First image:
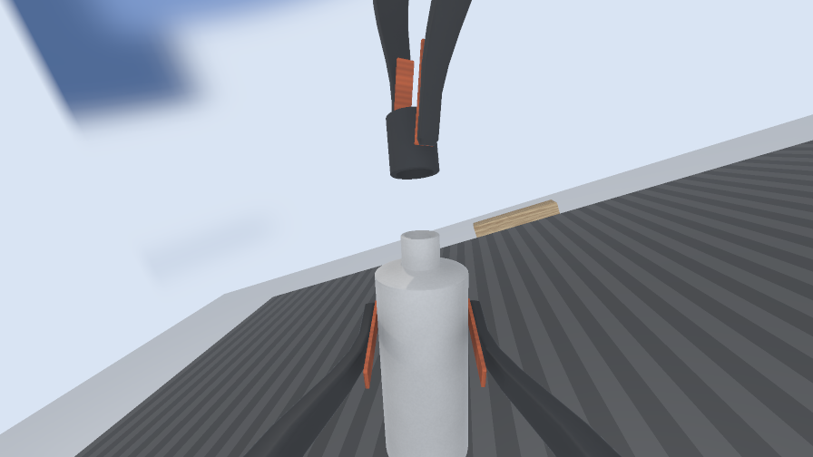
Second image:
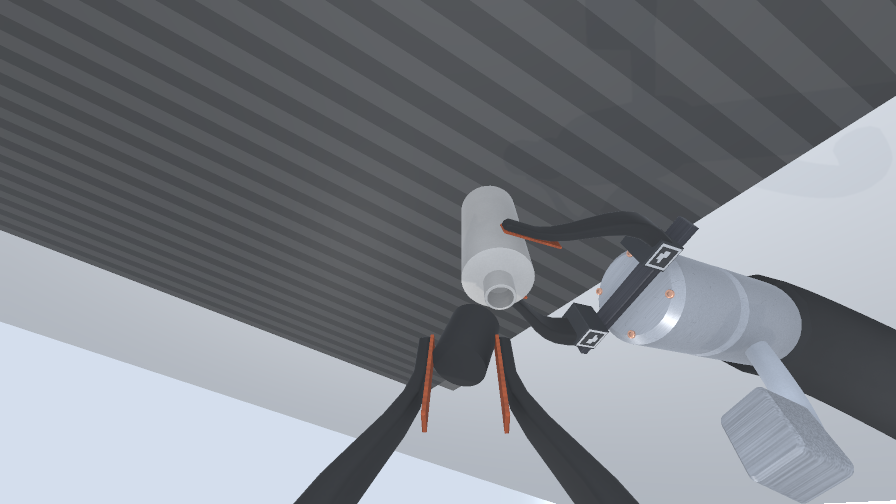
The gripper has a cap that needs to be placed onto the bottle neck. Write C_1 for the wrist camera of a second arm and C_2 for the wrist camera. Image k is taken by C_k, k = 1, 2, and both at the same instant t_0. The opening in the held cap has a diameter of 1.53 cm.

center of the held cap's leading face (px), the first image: (414, 173)
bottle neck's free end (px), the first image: (420, 234)
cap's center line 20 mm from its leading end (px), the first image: (410, 124)
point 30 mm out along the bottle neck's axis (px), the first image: (417, 152)
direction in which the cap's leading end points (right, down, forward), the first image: [0.08, 0.99, -0.07]
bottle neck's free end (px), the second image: (500, 297)
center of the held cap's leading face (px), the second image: (475, 324)
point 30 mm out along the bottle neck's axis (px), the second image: (507, 347)
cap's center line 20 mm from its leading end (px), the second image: (460, 358)
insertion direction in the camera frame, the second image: [0.03, -0.52, 0.85]
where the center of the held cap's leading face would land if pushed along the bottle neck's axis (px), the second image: (473, 290)
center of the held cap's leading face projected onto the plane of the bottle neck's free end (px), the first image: (416, 227)

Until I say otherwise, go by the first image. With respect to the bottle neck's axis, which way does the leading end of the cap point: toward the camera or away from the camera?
toward

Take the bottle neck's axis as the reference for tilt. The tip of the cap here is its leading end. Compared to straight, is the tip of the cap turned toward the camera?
Yes

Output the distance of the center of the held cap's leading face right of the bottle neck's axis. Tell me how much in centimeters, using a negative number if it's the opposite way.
-0.12

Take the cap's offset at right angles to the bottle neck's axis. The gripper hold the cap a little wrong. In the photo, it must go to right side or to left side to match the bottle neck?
Right side

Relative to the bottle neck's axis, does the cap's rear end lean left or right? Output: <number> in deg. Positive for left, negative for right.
3

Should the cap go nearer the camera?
Yes

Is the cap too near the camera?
No

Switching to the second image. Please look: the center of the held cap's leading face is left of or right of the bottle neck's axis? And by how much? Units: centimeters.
left, 1.16 cm

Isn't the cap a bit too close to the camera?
Yes
